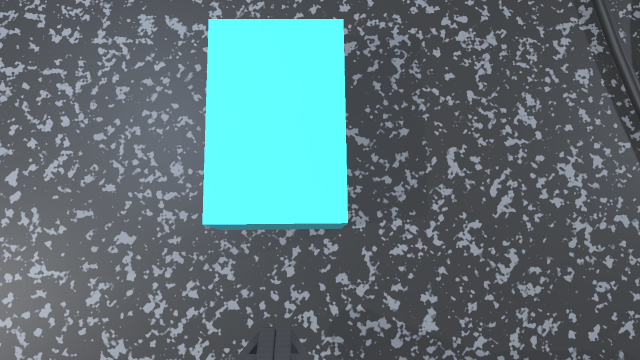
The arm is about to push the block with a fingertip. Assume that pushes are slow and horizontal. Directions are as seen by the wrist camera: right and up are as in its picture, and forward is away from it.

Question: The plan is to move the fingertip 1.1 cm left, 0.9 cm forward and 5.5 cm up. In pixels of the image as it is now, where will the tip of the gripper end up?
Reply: [246, 164]

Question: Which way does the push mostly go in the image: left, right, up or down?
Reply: up

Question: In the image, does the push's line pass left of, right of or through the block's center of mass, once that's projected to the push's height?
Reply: Left of it

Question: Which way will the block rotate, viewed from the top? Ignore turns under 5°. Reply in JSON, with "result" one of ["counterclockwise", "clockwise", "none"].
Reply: {"result": "clockwise"}

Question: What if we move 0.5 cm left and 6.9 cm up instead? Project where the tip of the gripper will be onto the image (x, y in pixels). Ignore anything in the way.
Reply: [261, 119]

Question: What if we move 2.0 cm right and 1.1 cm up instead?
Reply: [340, 302]
